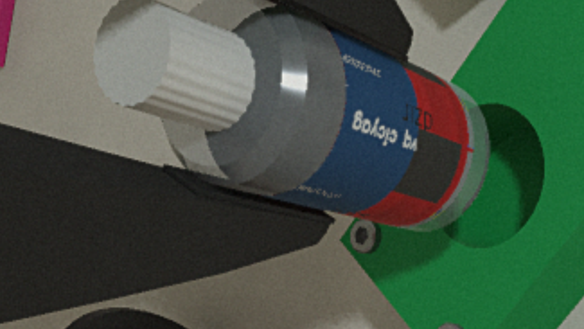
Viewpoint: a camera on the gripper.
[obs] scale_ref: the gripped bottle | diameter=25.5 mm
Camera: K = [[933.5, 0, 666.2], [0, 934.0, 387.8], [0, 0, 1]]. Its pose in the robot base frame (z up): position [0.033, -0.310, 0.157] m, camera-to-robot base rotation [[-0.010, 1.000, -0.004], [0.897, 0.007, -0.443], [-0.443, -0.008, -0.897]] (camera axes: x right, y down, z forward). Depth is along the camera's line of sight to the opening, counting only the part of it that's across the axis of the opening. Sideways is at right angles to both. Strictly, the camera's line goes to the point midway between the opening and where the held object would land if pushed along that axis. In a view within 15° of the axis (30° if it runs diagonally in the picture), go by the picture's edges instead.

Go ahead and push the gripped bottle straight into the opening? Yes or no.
No. Swing the gripped bottle's back end 4° further from the camera, pivoting on its leading end. Then slide it straight in.
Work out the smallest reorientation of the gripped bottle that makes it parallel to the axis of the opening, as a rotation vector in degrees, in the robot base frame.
[4, -1, 0]
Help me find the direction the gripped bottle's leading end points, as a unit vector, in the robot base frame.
[-0.02, -0.06, -1.00]
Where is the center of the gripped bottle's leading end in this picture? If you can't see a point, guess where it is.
(432,158)
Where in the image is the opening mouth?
(484,176)
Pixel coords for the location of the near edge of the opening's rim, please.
(540,195)
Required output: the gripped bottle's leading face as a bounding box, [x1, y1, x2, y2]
[382, 95, 485, 221]
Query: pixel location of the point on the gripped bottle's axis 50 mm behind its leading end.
(179,67)
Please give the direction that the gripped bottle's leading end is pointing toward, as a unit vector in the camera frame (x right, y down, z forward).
[0.38, -0.01, 0.92]
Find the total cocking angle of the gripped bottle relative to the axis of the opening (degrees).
4°
